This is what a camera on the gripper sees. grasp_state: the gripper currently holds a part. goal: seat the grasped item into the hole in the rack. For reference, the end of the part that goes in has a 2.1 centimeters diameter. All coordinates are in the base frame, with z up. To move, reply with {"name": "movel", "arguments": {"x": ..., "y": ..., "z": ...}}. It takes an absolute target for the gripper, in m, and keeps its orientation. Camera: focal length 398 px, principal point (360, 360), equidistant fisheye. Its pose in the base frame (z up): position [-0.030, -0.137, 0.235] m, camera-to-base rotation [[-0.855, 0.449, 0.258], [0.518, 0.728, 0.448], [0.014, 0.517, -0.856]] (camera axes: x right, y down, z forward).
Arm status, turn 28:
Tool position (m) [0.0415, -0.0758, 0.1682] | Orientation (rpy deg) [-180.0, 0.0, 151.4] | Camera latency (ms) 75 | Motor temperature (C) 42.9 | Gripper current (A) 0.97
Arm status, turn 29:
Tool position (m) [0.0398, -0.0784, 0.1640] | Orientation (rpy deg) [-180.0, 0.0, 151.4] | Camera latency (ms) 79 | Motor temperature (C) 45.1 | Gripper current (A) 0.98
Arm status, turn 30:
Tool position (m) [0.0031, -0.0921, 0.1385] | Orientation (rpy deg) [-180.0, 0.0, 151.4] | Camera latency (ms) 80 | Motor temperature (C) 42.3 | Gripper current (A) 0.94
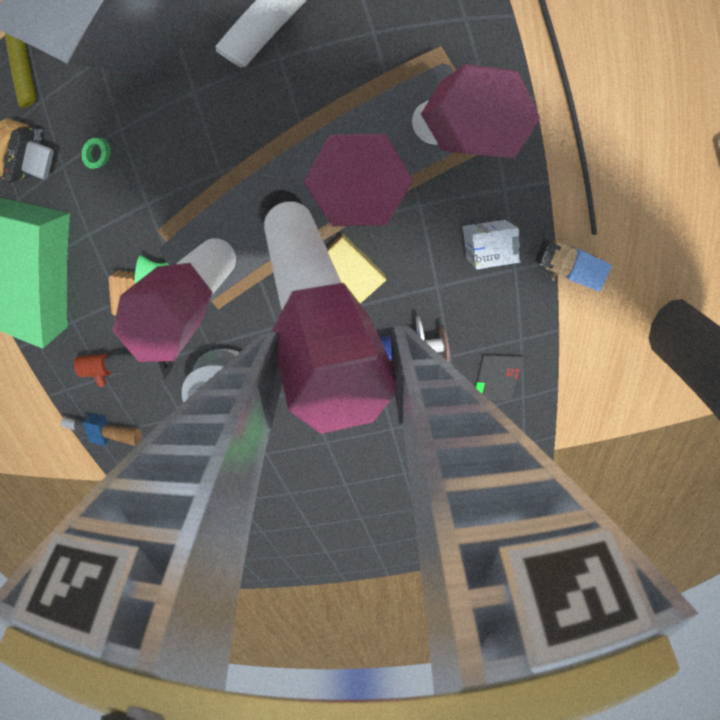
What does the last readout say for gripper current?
0.94 A
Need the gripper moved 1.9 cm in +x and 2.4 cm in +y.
{"name": "movel", "arguments": {"x": 0.0221, "y": -0.0681, "z": 0.1385}}
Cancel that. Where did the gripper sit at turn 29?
[0.0398, -0.0784, 0.1640]
